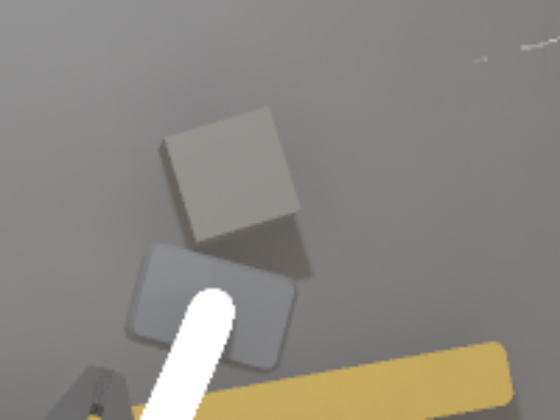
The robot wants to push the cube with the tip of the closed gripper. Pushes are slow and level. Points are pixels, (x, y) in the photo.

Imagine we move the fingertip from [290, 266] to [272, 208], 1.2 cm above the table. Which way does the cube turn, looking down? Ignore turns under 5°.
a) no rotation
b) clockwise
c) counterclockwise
c
